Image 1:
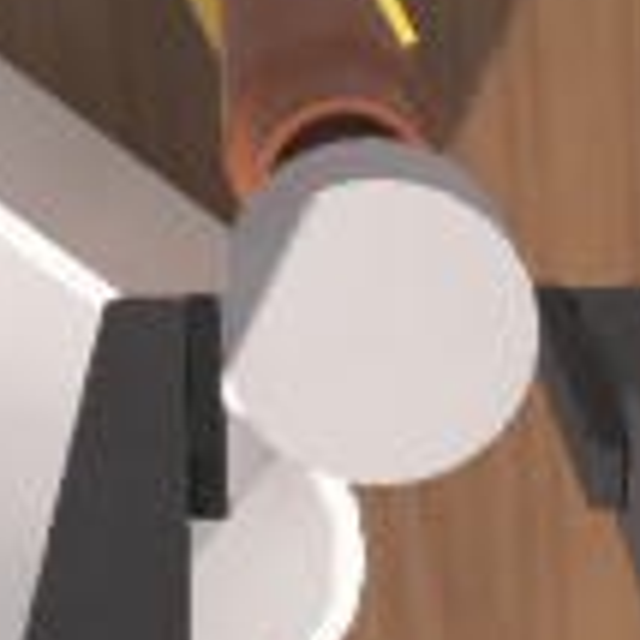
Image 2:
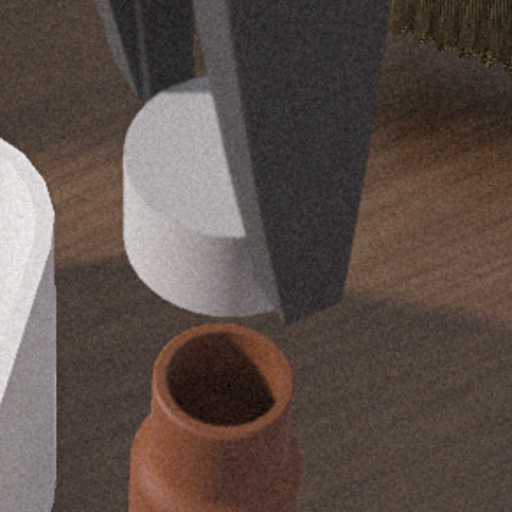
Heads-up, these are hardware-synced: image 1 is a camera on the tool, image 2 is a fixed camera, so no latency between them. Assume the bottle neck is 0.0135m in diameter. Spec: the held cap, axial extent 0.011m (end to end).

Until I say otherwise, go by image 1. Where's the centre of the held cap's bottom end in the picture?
[368, 280]
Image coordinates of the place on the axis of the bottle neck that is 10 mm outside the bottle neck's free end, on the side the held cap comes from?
[354, 220]
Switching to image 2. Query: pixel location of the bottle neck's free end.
[223, 378]
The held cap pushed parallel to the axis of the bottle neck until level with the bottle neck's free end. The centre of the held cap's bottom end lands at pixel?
[216, 381]
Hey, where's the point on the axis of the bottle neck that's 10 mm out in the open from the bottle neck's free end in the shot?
[229, 315]
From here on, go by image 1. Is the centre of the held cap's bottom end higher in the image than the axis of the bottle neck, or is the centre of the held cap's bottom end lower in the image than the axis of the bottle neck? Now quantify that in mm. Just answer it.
Lower, 0.8 mm
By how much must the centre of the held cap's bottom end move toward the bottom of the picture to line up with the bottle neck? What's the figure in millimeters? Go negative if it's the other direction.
-0.8
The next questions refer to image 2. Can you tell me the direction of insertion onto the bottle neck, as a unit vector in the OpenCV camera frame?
[0.05, 0.64, 0.77]
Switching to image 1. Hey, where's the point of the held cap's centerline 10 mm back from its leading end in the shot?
[377, 328]
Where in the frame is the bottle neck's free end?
[345, 186]
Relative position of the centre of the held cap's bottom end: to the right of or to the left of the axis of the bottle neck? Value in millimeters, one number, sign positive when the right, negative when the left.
0.0
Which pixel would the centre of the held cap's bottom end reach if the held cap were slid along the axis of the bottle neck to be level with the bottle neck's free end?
[345, 197]
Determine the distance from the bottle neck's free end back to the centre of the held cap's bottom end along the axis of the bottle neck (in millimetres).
22.2 mm
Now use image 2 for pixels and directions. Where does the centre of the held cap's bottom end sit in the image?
[227, 236]
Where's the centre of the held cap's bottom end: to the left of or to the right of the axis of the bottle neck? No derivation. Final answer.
Left
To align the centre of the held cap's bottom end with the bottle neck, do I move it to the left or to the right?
Right
